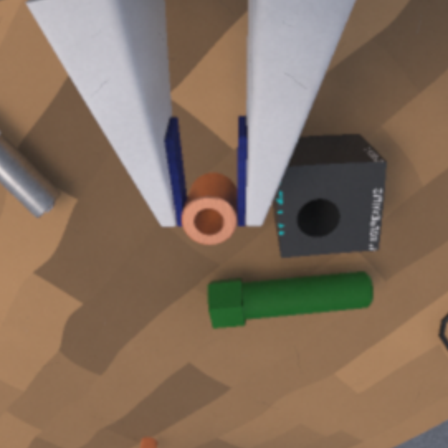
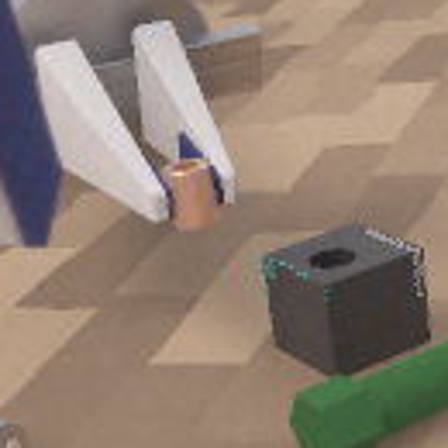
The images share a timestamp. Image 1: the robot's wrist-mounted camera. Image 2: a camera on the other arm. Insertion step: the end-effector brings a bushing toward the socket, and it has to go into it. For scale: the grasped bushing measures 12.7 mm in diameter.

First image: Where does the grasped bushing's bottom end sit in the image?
[213, 195]

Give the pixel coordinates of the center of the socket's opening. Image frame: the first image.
[318, 218]

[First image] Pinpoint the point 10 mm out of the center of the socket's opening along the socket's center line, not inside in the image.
[324, 234]

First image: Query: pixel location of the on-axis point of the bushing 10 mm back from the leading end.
[210, 211]

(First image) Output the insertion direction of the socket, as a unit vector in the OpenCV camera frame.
[0.00, -0.66, 0.75]

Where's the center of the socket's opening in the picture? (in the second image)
[332, 258]

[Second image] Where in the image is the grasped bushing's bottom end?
[198, 221]

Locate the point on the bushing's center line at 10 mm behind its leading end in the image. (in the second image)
[190, 186]

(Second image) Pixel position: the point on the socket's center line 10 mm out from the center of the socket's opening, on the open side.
[328, 225]

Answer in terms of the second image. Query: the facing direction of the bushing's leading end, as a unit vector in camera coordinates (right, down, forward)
[0.14, 0.84, 0.52]

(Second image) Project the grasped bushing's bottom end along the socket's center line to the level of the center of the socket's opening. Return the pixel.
[208, 273]

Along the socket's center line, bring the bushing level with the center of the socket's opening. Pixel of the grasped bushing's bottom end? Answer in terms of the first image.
[216, 172]

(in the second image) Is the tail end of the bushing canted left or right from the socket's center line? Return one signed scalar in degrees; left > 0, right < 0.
2
